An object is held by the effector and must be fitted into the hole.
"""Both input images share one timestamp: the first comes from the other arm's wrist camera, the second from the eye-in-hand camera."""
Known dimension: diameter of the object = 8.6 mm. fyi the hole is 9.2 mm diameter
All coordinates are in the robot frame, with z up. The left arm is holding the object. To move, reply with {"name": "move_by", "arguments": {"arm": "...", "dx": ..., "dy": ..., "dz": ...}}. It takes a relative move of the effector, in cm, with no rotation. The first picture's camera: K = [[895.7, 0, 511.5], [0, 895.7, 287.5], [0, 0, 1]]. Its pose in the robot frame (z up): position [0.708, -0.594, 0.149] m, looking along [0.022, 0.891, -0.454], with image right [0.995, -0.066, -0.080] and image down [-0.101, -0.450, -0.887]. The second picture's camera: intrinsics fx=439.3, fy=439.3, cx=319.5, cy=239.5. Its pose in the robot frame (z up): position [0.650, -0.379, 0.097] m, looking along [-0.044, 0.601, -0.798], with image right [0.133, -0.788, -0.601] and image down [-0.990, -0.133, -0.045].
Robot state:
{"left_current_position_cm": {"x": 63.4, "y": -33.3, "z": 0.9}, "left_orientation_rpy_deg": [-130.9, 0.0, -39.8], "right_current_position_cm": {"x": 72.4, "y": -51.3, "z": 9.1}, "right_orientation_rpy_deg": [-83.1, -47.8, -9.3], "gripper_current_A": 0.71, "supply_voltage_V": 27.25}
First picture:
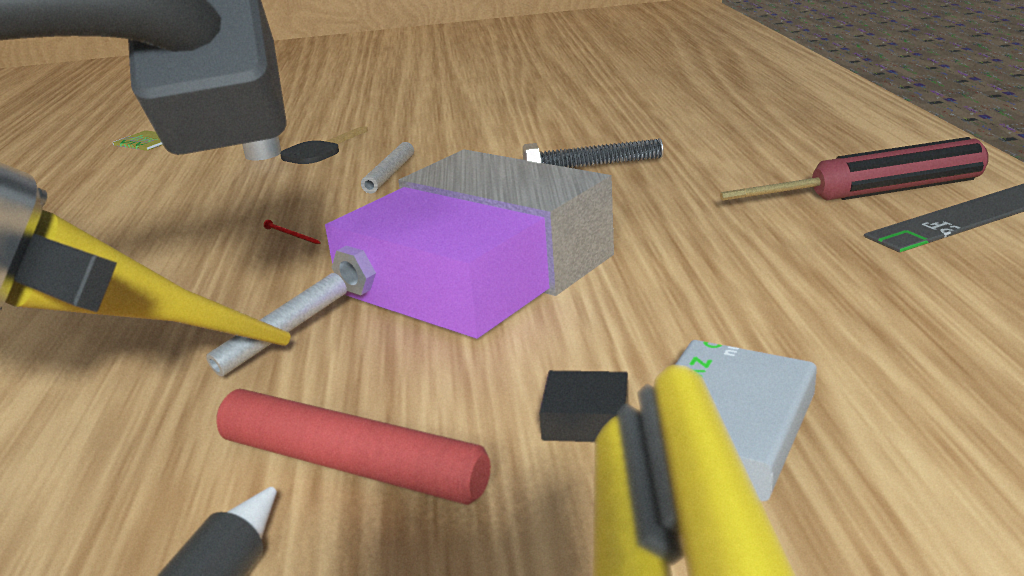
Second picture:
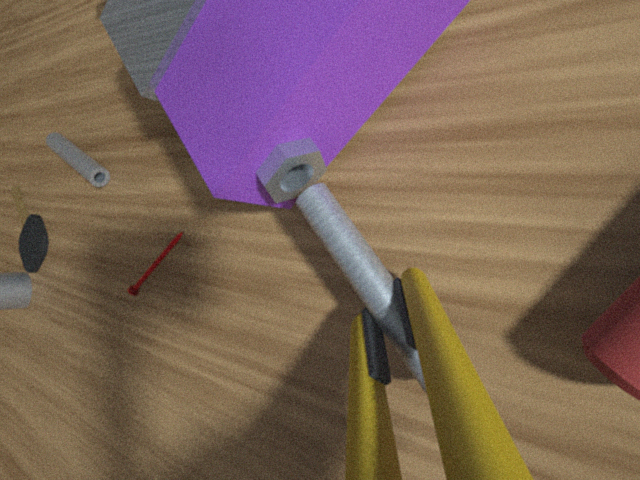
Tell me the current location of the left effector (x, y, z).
{"x": 63.4, "y": -33.3, "z": 0.9}
